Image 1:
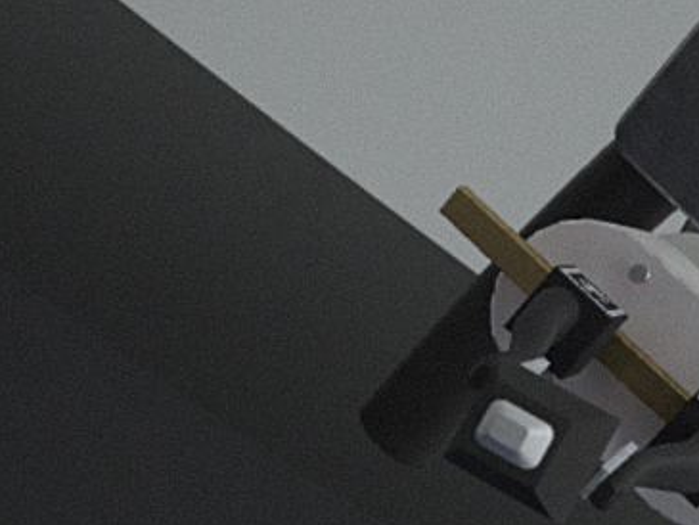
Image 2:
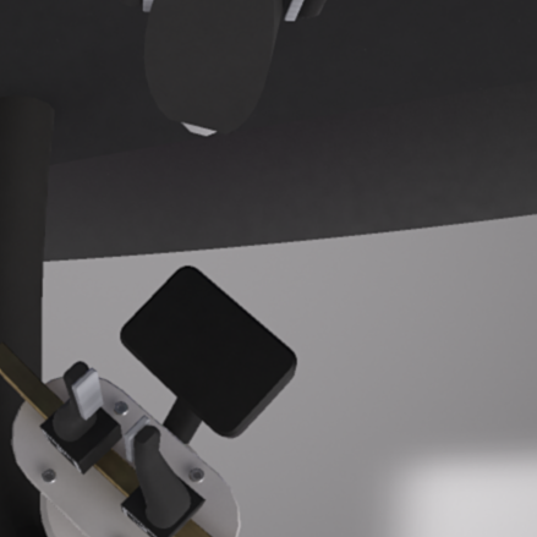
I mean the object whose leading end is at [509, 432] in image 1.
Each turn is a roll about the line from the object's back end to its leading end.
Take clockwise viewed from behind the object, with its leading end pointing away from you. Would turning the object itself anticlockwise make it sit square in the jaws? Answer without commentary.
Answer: Yes

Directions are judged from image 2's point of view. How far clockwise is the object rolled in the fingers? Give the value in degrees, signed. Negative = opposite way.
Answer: 15

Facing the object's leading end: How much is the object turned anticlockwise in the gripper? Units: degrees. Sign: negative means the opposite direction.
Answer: 15
